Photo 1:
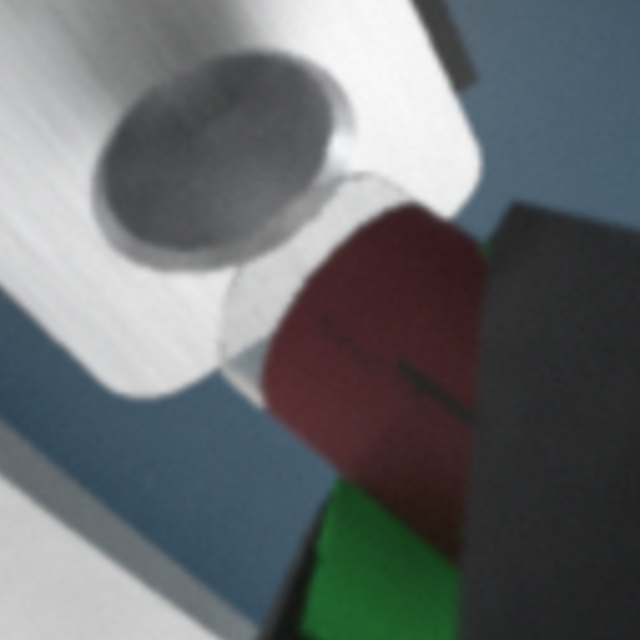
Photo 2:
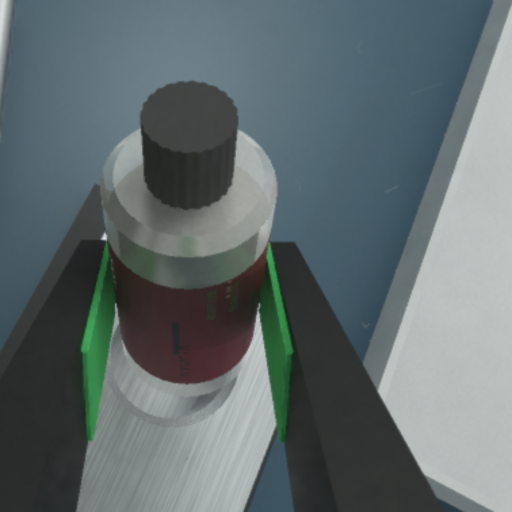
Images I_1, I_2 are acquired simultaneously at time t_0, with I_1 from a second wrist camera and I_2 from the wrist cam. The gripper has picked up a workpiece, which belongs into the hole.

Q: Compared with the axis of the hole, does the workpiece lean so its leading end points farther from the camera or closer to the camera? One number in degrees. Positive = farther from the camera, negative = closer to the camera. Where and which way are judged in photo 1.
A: -9.0
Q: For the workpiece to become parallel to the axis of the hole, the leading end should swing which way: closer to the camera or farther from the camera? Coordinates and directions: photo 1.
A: farther
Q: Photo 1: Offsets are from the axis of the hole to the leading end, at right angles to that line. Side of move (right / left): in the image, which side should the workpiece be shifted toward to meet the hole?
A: Left
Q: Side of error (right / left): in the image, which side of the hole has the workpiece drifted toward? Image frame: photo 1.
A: Right
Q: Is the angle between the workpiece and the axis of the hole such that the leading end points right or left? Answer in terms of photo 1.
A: left
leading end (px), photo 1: x=299, y=272
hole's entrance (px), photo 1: x=227, y=168
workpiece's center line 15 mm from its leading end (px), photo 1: x=410, y=356
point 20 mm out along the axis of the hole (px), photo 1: x=298, y=292
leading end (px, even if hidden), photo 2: x=187, y=338
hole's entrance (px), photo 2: x=172, y=353
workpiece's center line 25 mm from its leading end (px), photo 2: x=187, y=273
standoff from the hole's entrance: 18.1 mm
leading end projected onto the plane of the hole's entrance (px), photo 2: x=167, y=352
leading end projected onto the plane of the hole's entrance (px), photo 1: x=235, y=161
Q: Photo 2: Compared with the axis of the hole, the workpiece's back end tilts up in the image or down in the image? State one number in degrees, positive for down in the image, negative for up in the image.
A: -16.8
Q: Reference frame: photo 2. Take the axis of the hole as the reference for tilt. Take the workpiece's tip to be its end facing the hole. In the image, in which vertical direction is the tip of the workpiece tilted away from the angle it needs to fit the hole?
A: Down
